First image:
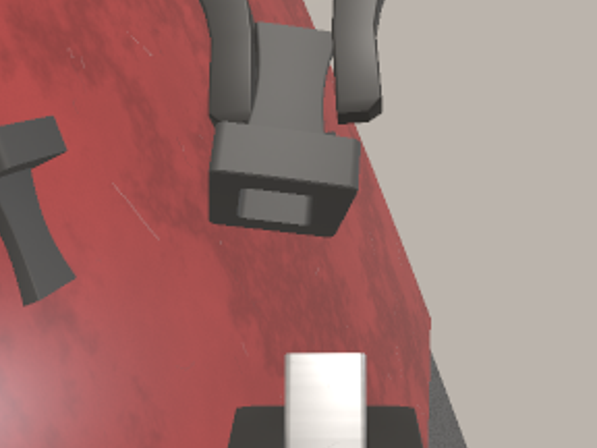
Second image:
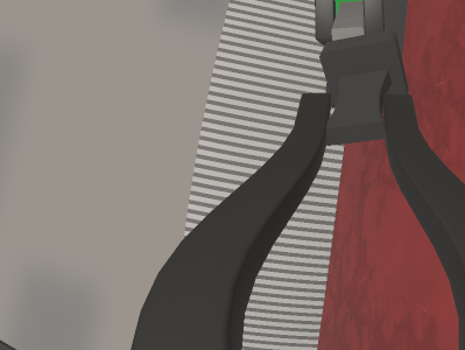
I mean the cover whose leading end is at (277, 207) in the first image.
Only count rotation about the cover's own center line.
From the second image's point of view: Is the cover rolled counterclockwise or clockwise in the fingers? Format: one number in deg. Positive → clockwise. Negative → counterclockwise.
-15

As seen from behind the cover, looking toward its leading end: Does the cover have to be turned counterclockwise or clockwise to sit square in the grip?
clockwise
